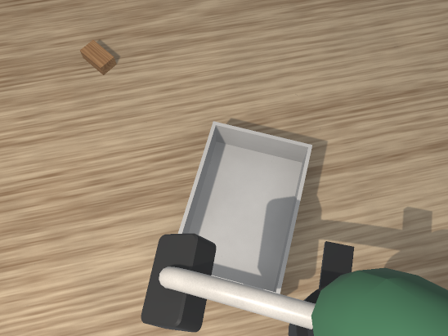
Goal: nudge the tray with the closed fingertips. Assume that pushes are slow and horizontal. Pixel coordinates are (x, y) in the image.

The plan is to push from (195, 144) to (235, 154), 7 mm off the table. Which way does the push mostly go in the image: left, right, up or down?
right

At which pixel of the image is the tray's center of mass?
(242, 211)

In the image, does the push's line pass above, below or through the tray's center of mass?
Above it

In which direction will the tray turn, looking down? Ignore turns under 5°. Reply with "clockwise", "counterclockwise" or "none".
clockwise
